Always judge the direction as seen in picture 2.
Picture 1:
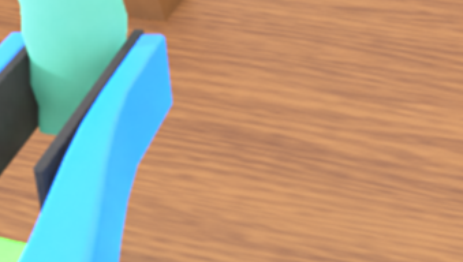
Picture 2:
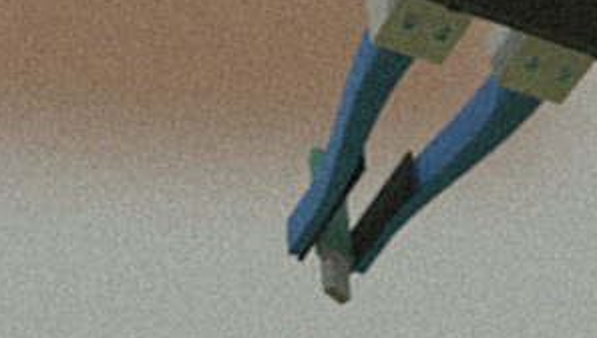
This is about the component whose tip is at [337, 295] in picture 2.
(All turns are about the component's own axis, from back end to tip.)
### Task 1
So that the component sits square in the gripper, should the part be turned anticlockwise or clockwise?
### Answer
Anticlockwise

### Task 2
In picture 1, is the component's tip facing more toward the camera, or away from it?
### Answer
Away
